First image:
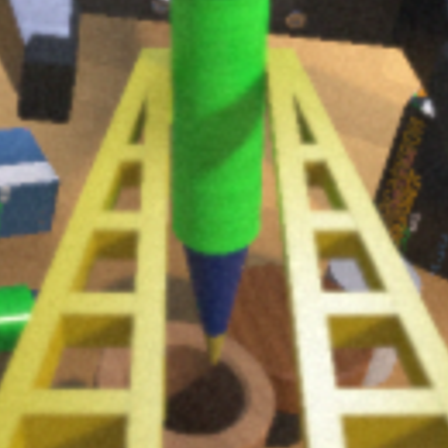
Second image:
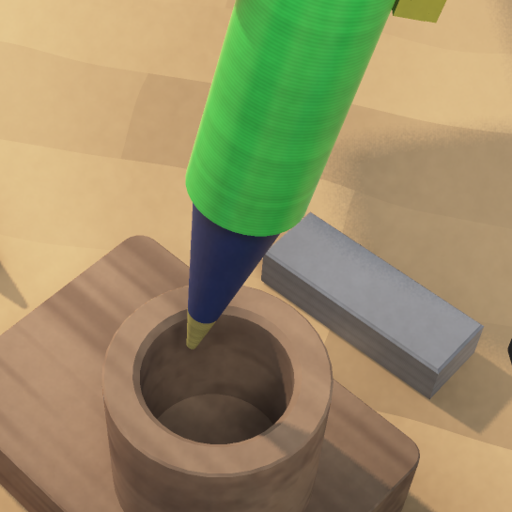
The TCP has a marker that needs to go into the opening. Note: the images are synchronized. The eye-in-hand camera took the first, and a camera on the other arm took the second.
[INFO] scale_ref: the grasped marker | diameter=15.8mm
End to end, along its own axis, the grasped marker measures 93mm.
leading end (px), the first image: x=213, y=360
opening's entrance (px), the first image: x=186, y=384
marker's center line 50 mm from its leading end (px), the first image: x=216, y=147
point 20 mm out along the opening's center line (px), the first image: x=208, y=304
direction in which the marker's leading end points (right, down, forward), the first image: [0.00, 0.88, 0.48]
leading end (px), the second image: x=191, y=344
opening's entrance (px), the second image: x=216, y=373
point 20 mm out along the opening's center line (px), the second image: x=220, y=294
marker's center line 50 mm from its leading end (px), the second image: x=283, y=86
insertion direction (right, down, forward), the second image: [0.03, 0.57, 0.82]
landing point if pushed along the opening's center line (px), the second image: x=191, y=371
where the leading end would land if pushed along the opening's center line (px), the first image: x=206, y=388

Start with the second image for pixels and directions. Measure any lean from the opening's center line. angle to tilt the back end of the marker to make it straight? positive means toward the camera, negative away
+3°

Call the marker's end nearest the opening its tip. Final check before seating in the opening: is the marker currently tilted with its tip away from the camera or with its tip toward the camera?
It is tilted with its tip 3° toward the camera.

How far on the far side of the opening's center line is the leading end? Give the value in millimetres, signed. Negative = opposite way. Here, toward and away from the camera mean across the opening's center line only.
0.2

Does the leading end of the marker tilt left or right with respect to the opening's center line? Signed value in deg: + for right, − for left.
-12
